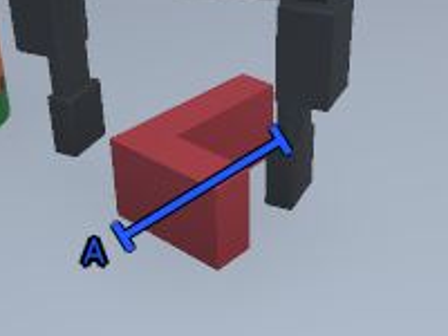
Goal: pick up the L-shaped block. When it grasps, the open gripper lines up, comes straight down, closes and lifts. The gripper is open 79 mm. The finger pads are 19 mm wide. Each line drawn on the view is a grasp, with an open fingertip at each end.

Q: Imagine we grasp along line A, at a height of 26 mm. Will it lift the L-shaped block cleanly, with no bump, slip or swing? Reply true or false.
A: true
